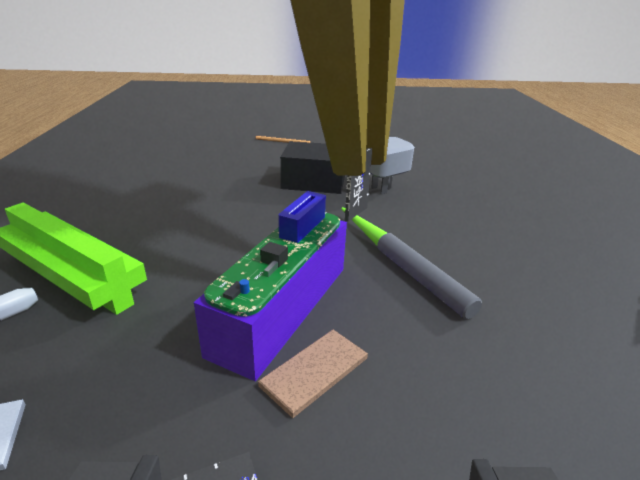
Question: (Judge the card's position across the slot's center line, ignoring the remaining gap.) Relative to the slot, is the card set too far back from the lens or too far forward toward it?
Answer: Too far forward toward the lens, 12 mm.
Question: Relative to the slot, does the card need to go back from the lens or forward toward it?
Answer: Back from the lens, 12 mm.
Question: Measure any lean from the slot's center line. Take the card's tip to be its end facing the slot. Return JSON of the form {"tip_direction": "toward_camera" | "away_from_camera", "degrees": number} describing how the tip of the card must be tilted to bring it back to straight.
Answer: {"tip_direction": "away_from_camera", "degrees": 7.7}
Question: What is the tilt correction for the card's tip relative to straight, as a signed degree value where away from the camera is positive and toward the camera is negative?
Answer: +7.7°
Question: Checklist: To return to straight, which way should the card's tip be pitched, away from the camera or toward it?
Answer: The tip should be pitched 7.7° away from the camera.
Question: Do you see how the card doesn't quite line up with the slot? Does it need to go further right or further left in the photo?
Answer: It needs to go further left.
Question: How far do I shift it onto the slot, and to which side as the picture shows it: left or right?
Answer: 28 mm to the left
